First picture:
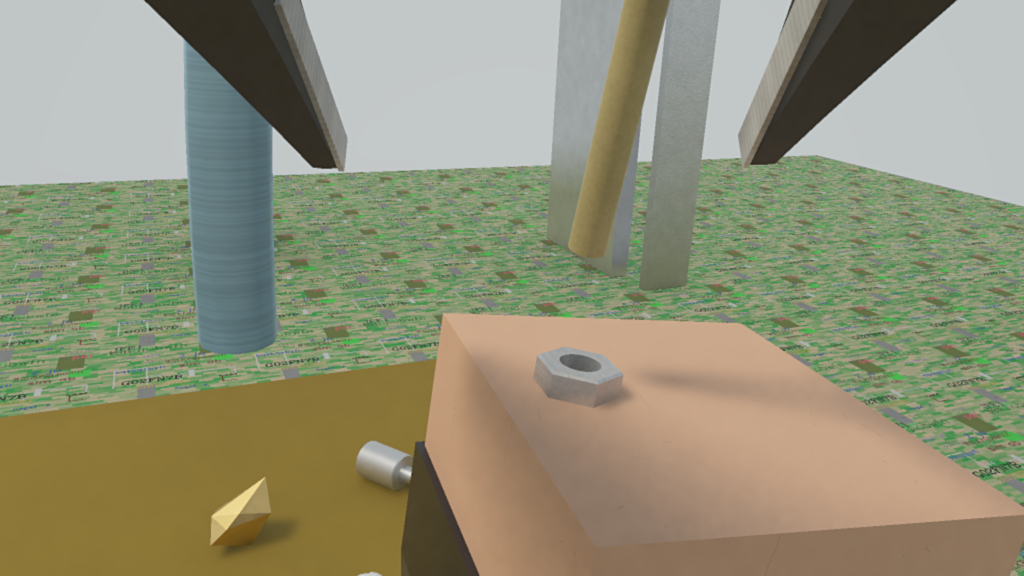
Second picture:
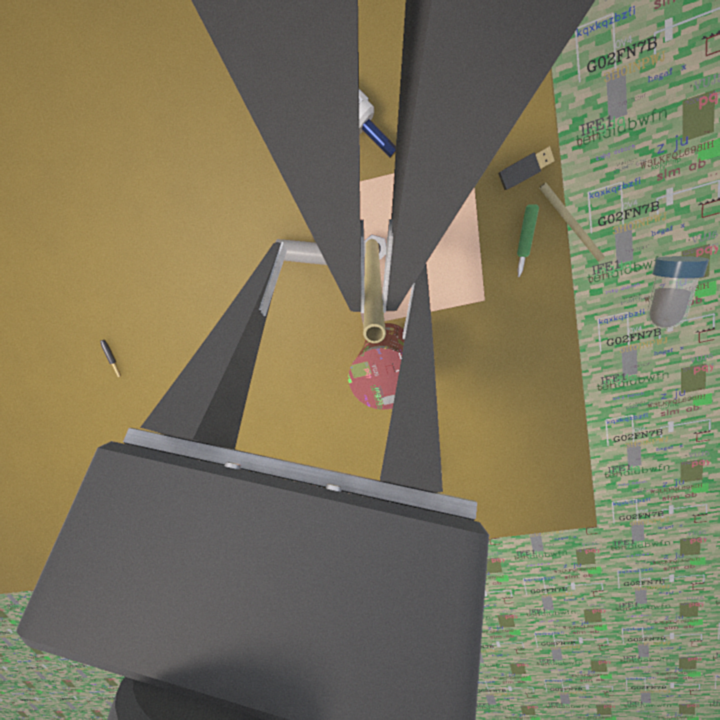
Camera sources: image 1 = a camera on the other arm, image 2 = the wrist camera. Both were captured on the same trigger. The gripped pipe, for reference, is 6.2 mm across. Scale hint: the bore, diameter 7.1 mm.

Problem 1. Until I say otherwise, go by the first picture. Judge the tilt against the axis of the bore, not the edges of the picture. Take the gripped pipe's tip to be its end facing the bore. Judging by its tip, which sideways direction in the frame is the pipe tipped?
Left
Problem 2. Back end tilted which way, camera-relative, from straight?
Toward the camera.
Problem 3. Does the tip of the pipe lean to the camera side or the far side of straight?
It leans to the far side, by 12.3°.
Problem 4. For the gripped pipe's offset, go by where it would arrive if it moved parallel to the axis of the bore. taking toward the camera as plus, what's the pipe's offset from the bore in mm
-2 mm
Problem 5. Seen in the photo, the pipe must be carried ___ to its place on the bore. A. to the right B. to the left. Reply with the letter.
A
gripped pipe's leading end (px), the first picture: x=586, y=248
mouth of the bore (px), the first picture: x=580, y=362
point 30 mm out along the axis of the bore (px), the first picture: x=614, y=185
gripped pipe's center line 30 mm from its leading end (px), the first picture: x=630, y=66
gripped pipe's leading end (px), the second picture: x=371, y=245
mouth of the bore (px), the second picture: x=374, y=248
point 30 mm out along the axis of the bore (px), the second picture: x=376, y=253
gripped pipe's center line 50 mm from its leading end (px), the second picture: x=373, y=285
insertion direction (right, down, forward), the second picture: [0.01, -0.37, 0.93]
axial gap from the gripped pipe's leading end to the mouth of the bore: 19 mm
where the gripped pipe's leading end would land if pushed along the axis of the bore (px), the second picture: x=371, y=242
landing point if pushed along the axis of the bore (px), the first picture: x=566, y=354
